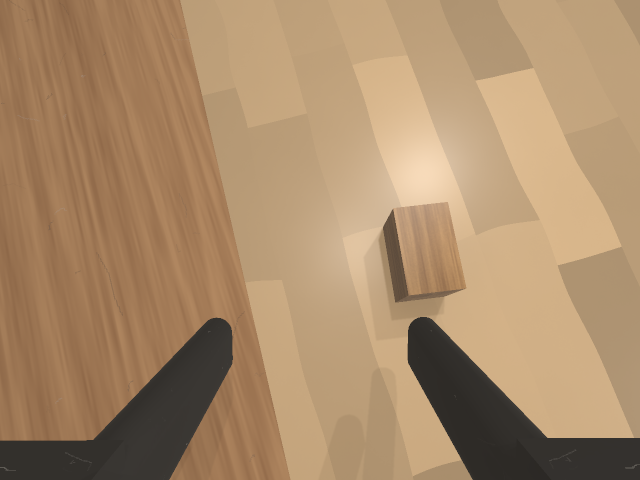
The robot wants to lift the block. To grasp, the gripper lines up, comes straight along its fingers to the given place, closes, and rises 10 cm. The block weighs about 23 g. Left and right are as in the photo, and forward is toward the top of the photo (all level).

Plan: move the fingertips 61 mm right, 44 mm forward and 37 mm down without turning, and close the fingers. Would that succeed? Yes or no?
Yes

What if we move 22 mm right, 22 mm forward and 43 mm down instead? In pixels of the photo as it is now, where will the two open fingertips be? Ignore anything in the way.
[298, 298] and [429, 297]

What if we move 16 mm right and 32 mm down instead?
[283, 344] and [427, 343]

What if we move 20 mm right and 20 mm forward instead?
[287, 291] and [455, 290]

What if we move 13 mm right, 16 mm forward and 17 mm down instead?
[275, 306] and [427, 306]
